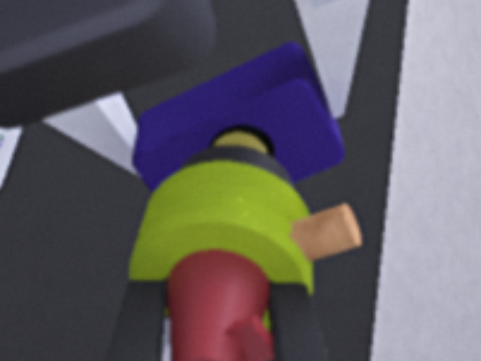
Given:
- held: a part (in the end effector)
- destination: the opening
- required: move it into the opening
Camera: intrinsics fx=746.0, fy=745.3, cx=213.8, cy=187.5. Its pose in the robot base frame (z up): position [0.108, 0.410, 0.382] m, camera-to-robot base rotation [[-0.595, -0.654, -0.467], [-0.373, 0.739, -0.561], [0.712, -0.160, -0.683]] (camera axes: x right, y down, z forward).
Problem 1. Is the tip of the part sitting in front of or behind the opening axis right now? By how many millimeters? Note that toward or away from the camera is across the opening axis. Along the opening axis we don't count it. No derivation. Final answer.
In front, 2.8 mm
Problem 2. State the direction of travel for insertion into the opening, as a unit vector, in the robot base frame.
[0.00, -0.89, -0.46]
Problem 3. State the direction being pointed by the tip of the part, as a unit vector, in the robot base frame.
[-0.07, -0.92, -0.38]
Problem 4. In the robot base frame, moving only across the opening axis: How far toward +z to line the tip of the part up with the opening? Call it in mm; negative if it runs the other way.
-0.9
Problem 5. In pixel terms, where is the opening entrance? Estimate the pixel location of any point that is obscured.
(241, 153)
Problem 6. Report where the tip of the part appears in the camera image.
(239, 156)
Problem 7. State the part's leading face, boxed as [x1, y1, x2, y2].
[212, 132, 266, 178]
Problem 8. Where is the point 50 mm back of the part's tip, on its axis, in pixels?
(217, 295)
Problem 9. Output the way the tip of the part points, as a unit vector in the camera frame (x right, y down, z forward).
[0.11, -0.57, 0.81]
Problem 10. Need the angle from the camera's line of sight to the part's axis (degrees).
33°
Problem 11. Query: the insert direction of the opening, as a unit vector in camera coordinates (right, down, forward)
[0.00, -0.58, 0.81]
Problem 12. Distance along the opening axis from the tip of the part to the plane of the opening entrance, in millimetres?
5.2 mm
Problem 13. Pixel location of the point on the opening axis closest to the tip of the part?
(242, 165)
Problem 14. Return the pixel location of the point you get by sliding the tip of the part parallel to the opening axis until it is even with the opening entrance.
(238, 144)
